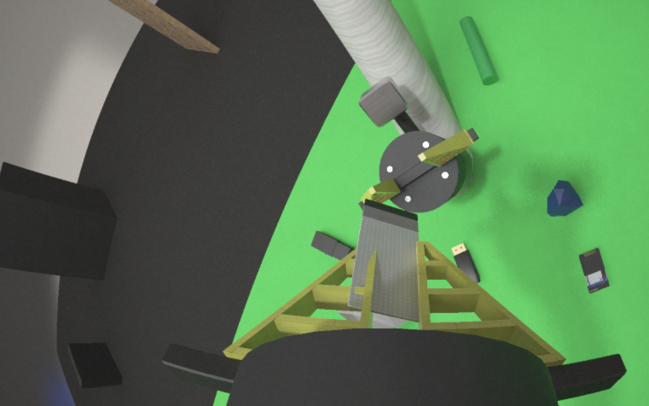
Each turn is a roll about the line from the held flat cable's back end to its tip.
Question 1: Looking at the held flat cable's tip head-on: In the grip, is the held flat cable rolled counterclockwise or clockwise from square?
counterclockwise
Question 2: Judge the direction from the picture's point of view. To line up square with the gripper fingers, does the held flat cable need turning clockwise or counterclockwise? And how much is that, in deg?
counterclockwise, 19°
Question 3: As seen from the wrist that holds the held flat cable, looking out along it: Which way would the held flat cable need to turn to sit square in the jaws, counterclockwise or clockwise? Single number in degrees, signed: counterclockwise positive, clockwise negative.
19
